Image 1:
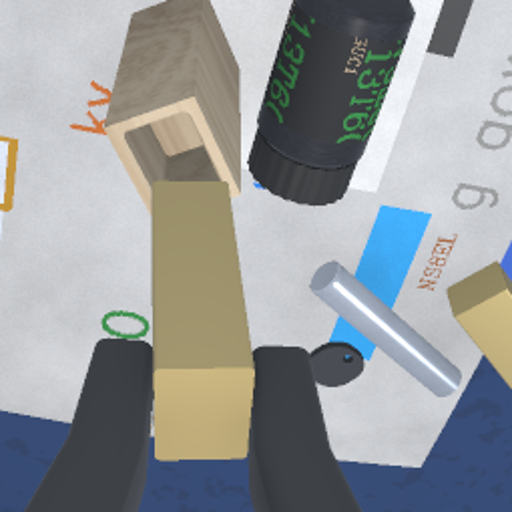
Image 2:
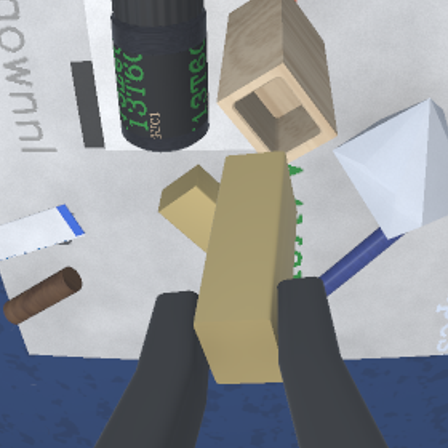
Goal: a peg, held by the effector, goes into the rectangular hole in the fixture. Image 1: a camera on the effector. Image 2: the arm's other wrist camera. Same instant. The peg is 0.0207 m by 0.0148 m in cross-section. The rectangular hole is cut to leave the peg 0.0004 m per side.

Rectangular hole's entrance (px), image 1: x=173, y=162
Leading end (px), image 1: x=189, y=225
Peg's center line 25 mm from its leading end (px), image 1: x=194, y=307
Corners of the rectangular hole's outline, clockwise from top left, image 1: x=121, y=134, x=186, y=112, x=223, y=188, x=161, y=208
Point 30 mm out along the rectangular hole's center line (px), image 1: x=164, y=246
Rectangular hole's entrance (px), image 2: x=278, y=119
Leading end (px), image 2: x=262, y=186
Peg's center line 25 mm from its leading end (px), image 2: x=253, y=258
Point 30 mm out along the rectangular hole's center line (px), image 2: x=279, y=185
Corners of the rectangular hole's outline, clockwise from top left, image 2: x=232, y=105, x=279, y=77, x=322, y=133, x=276, y=159
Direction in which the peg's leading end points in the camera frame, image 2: [0.05, -0.58, 0.82]
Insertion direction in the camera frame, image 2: [-0.02, -0.53, 0.85]
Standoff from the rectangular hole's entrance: 26 mm
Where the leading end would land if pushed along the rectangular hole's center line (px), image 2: x=263, y=129
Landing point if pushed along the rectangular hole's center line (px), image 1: x=194, y=153
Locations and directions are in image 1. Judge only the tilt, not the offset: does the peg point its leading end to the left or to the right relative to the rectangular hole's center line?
Left
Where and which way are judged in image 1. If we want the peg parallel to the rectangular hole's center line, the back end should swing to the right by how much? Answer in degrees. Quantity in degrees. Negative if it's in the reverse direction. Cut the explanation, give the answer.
-4
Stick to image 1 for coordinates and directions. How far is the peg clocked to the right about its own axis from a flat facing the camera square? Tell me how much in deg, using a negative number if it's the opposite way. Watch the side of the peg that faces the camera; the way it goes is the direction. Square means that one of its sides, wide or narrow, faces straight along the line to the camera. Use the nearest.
5
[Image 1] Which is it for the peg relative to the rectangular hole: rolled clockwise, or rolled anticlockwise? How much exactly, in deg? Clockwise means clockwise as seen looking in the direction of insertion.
25 degrees clockwise
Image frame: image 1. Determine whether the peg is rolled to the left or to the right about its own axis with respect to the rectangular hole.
Right
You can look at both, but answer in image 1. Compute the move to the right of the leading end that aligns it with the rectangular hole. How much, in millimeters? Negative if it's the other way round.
-4
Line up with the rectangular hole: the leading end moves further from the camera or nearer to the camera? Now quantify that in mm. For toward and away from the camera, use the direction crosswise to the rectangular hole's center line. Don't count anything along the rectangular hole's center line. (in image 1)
3 mm further
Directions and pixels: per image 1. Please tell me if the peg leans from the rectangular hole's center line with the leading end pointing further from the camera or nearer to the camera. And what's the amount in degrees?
3 degrees further
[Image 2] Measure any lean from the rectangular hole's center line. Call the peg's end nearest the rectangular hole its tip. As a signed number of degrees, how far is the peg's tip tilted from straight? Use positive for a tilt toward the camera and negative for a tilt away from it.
+3°
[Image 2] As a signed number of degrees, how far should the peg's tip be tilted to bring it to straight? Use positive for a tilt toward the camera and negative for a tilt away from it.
-3°
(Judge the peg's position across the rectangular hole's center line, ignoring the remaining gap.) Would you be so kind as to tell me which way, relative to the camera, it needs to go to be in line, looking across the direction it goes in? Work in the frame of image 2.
Toward the camera
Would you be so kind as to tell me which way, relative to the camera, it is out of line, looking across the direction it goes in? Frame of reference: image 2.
Away from the camera
